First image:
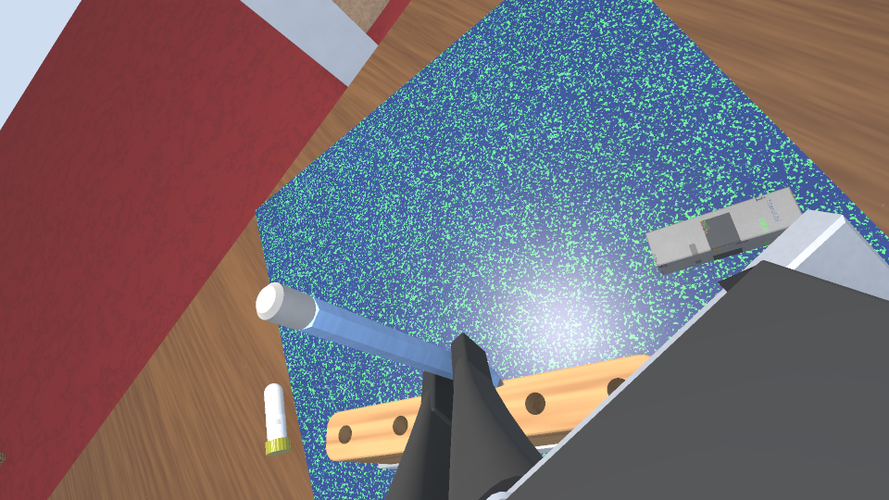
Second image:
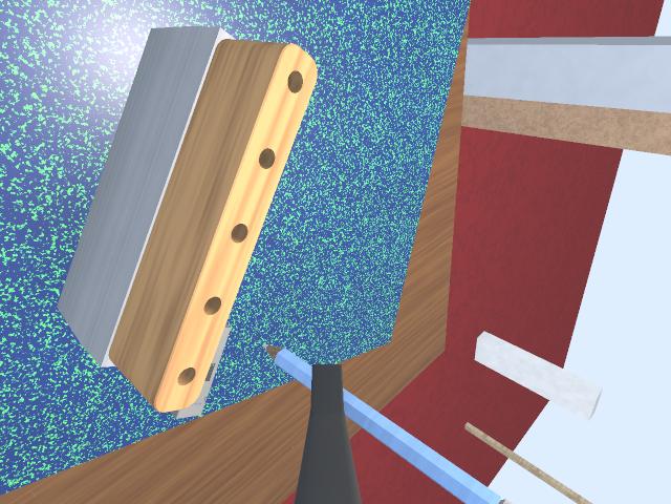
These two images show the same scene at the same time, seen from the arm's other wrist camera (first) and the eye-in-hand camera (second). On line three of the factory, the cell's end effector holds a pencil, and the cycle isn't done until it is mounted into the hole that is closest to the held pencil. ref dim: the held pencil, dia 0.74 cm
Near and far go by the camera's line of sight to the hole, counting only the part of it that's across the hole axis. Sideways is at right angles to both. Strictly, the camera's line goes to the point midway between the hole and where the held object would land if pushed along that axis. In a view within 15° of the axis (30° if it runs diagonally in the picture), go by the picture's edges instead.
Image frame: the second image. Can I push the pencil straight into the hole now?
No. Move the pencil 0.7 mm toward the top of the picture and 2.8 mm nearer to the camera. Then push it straight in.
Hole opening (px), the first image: (535, 403)
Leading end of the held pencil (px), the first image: (503, 384)
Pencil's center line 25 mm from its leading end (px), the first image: (467, 371)
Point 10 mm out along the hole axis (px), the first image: (524, 400)
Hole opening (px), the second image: (212, 305)
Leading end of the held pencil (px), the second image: (264, 344)
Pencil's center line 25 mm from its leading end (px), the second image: (310, 377)
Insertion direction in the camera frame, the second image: [-0.75, -0.34, 0.57]
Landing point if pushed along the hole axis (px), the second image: (215, 310)
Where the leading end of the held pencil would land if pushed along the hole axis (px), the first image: (538, 396)
